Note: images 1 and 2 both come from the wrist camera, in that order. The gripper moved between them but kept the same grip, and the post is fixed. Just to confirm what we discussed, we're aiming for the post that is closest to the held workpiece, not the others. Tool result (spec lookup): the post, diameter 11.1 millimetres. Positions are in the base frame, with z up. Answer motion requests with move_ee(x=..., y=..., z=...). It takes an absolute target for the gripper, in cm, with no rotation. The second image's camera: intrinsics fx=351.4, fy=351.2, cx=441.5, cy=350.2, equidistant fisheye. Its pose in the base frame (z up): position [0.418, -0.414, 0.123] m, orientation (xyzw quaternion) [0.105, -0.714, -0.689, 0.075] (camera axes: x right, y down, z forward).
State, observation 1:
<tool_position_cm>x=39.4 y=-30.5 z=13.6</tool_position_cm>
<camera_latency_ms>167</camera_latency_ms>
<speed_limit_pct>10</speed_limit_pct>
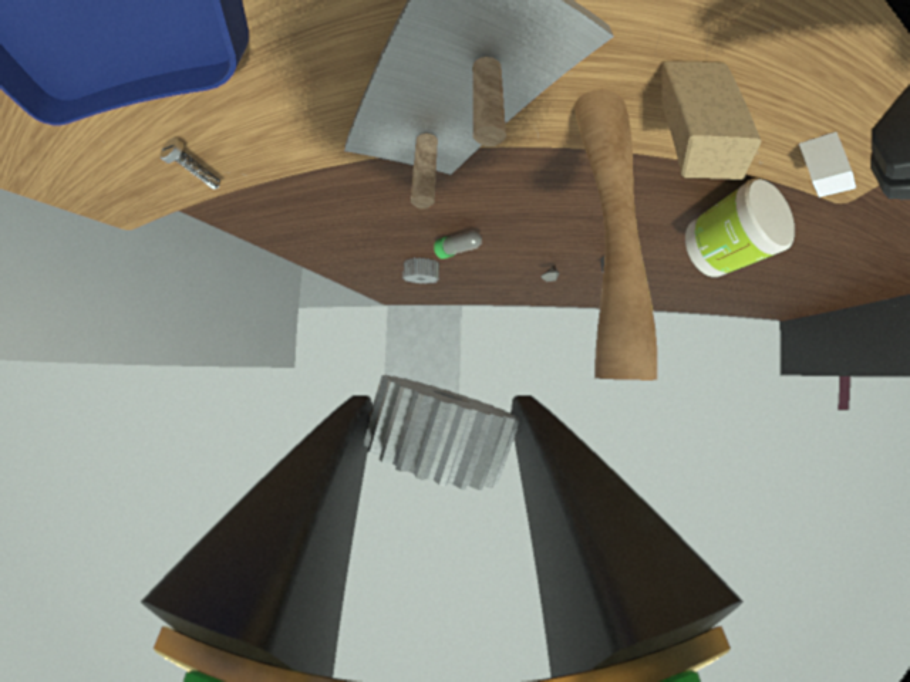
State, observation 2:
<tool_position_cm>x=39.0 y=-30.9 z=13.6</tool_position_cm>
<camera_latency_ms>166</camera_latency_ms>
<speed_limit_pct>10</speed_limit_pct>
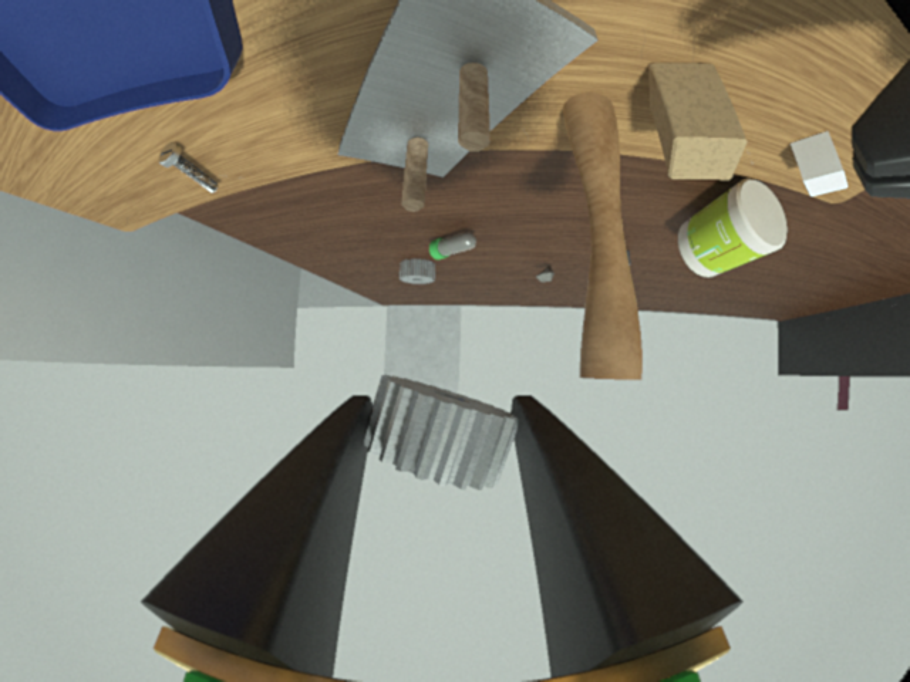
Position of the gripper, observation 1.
x=39.4 y=-30.5 z=13.6

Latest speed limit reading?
10%

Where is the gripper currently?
x=39.0 y=-30.9 z=13.6

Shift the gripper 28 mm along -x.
move_ee(x=36.2, y=-30.9, z=13.6)
